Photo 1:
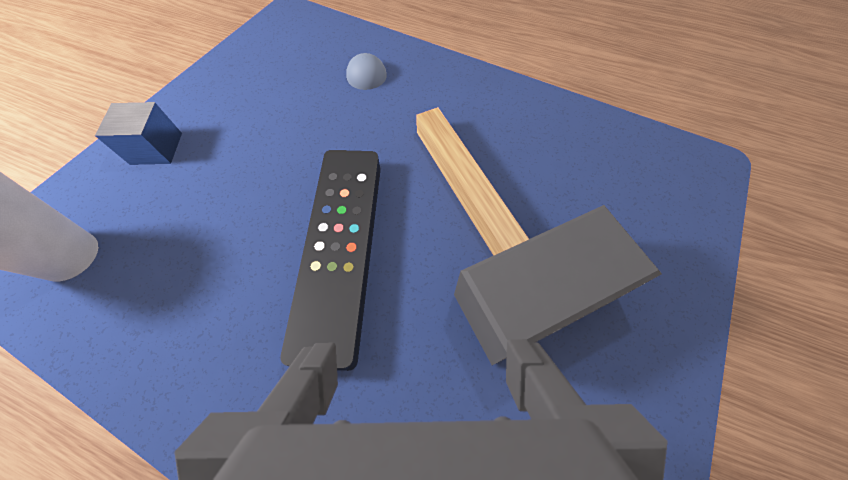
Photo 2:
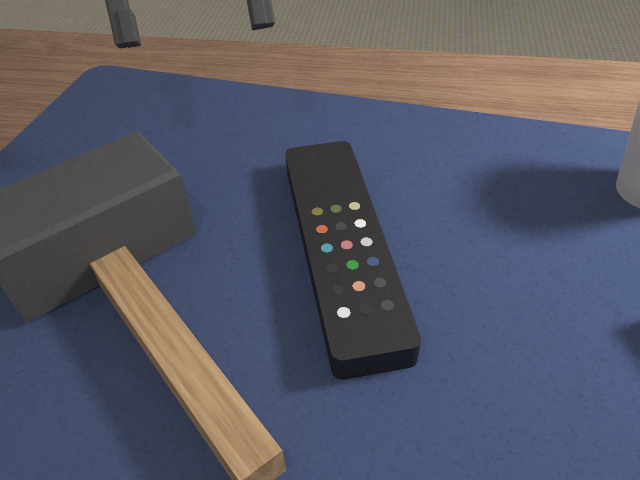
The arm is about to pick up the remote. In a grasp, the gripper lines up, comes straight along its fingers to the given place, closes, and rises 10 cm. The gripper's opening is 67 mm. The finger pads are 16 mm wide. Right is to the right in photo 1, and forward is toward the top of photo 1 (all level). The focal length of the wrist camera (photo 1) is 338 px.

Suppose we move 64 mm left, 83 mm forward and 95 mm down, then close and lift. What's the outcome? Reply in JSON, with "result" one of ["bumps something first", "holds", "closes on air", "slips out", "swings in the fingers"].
{"result": "holds"}

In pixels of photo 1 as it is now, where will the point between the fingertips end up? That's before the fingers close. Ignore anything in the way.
[337, 262]

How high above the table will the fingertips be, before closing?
11 mm
